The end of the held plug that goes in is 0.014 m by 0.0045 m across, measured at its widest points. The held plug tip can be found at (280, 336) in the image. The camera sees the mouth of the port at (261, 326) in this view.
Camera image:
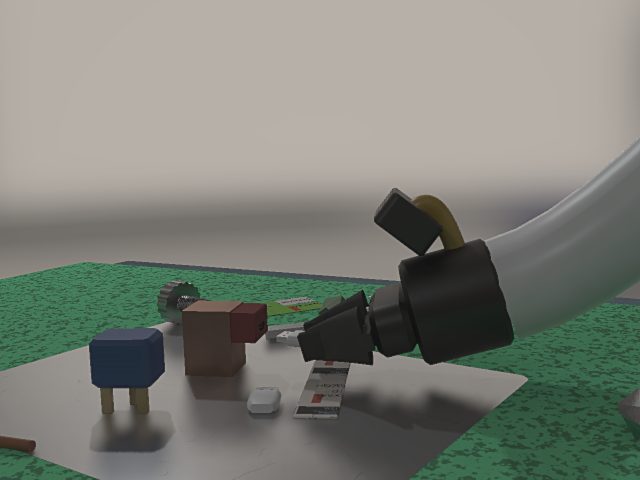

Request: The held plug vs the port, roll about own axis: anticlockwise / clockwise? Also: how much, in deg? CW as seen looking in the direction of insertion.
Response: 0°
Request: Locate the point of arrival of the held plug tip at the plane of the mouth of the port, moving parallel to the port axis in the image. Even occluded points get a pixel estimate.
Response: (261, 336)
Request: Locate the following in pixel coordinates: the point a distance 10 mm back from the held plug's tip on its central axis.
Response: (293, 338)
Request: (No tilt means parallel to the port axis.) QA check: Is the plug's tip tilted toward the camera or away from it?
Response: The tip is tilted 10° away from the camera.
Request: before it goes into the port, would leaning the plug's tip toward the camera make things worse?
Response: no
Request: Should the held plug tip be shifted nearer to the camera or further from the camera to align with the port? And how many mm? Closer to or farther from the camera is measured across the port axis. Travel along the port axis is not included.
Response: Can't tell exactly from this view: somewhere between 3 mm nearer and 9 mm further. I'd look again from closer, or from another side.
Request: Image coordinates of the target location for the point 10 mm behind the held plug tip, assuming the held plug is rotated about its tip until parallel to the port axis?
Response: (294, 337)
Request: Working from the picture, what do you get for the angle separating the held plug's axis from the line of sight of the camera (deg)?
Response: 66°
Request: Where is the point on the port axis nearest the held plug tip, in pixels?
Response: (280, 326)
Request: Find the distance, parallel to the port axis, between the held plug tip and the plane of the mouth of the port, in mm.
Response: 14 mm
